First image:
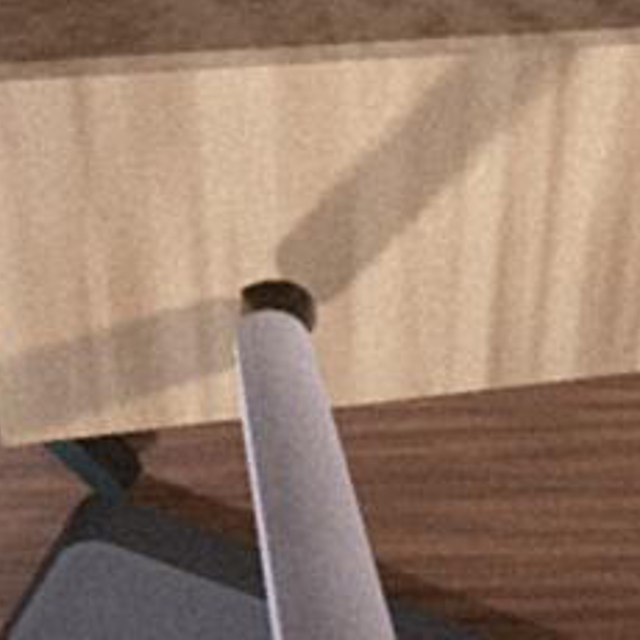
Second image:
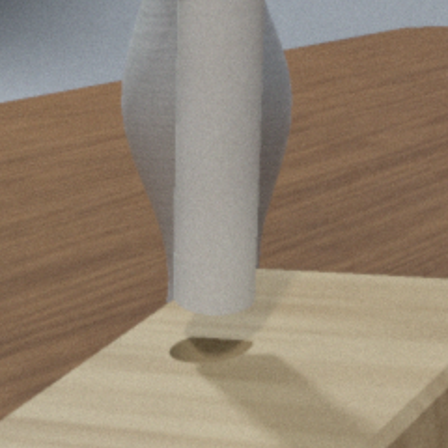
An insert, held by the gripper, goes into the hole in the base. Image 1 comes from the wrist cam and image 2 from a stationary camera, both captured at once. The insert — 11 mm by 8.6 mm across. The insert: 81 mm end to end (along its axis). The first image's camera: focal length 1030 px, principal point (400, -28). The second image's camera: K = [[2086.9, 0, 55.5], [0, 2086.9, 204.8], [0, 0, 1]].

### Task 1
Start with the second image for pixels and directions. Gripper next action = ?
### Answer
Tilt the insert's rear end 8 deg left and 8 deg away from the camera, pivoting on its leading end. Move the insert 1.3 mm left and 0.5 mm towards the camera. Then push it straight in.
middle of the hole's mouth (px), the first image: (269, 318)
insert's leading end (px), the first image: (263, 355)
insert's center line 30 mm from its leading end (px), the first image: (301, 546)
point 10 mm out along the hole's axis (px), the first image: (275, 379)
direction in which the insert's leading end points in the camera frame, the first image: [-0.23, -0.19, 0.95]
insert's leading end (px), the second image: (214, 296)
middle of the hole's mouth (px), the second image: (211, 347)
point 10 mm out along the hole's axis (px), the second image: (202, 277)
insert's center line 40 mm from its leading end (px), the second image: (220, 14)
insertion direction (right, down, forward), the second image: [0.14, 0.95, 0.27]
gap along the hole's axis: 7.0 mm
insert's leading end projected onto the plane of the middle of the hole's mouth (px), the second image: (220, 344)
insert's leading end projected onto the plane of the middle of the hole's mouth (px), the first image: (260, 313)
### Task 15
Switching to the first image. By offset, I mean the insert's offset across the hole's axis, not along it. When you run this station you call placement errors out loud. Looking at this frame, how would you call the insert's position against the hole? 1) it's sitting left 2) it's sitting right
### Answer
1
